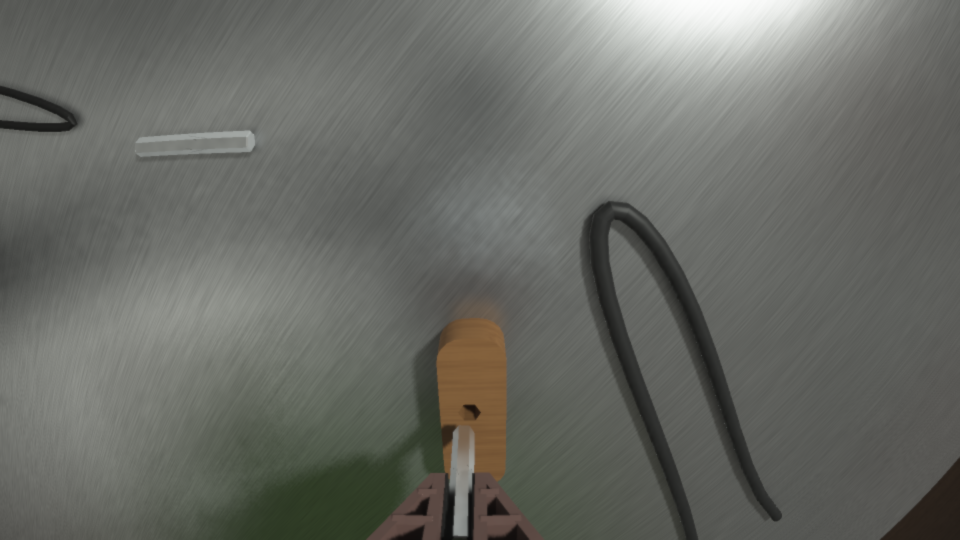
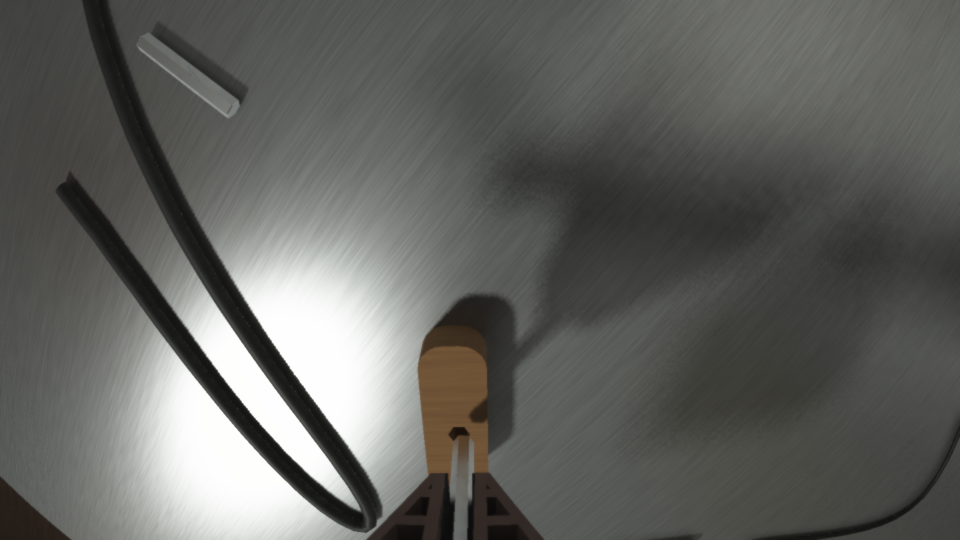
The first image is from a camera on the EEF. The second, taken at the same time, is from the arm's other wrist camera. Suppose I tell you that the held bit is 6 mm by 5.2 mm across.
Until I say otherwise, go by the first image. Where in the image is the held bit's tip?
(463, 431)
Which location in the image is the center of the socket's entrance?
(469, 412)
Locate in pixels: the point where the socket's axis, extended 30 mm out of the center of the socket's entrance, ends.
(467, 484)
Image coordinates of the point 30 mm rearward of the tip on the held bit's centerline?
(460, 509)
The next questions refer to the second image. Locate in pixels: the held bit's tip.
(463, 441)
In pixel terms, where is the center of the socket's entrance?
(459, 434)
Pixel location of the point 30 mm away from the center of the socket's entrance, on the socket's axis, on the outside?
(455, 507)
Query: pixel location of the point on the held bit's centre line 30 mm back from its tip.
(460, 519)
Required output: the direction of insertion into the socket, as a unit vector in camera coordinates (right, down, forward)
[0.00, -0.33, 0.94]
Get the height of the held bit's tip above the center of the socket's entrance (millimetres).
6.2 mm
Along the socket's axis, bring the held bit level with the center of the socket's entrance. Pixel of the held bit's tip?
(464, 428)
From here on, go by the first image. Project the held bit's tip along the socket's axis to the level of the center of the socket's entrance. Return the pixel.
(464, 418)
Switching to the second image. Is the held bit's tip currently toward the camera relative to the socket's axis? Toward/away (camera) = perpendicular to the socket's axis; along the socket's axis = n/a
yes
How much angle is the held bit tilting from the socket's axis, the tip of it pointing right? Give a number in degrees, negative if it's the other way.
0
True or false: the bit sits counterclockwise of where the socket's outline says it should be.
False.
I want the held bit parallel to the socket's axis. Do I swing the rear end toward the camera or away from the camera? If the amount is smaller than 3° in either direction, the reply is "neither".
neither
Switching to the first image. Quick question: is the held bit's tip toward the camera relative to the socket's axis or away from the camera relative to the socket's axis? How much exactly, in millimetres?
away, 2.4 mm
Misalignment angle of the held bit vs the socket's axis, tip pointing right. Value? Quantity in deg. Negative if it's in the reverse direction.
0
